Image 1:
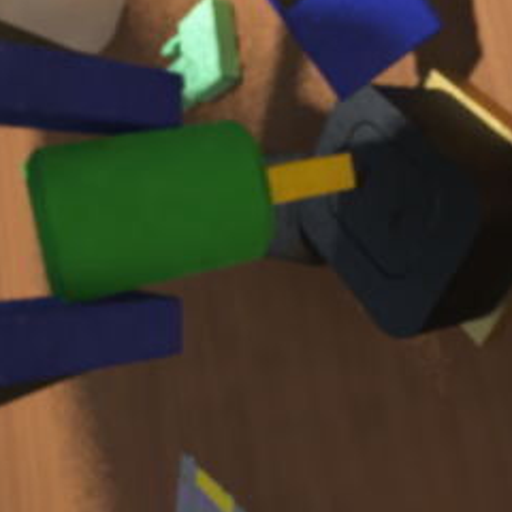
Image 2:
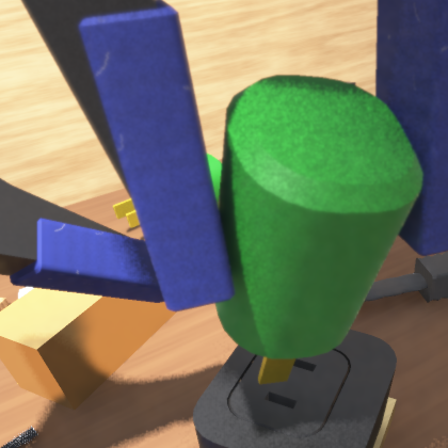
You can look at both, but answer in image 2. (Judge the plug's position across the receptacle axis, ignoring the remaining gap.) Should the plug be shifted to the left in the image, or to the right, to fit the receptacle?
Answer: It should be shifted to the right.
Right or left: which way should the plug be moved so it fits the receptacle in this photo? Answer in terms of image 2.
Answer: right
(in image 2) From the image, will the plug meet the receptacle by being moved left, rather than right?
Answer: No
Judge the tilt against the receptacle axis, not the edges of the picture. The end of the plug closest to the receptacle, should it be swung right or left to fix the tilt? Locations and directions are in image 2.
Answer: It should be swung right.
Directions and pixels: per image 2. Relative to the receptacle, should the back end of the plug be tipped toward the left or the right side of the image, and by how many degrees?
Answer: Toward the left side, 11 degrees
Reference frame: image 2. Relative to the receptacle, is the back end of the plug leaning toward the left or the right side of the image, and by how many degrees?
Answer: Toward the right side, 11 degrees
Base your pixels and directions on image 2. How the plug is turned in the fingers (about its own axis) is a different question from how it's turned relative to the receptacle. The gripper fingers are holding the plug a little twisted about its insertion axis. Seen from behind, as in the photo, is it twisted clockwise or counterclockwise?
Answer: Clockwise
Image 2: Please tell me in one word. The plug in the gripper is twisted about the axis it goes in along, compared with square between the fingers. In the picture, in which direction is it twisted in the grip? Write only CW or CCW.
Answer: CW
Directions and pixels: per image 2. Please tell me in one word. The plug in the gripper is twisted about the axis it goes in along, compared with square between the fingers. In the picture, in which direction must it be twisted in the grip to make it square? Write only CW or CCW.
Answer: CCW
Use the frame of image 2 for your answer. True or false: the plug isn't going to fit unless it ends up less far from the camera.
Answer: False
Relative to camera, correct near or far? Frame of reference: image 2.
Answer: Far
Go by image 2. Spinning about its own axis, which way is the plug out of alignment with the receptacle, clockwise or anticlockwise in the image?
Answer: It's out anticlockwise.
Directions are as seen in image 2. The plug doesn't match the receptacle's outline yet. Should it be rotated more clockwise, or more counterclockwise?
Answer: It should be rotated more clockwise.
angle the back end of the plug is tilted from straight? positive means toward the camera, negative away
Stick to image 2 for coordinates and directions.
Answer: +12°
